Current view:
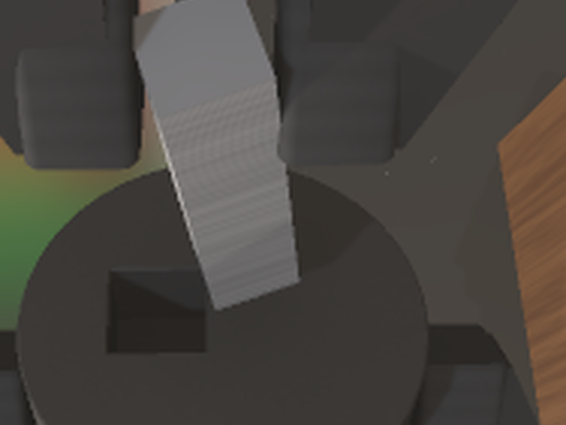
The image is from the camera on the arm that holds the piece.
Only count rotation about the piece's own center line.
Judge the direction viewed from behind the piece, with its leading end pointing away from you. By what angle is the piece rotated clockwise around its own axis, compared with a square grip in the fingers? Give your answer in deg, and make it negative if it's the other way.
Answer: -17
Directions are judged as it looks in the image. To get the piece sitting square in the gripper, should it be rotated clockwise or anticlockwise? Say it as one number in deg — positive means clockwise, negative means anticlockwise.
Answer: 17
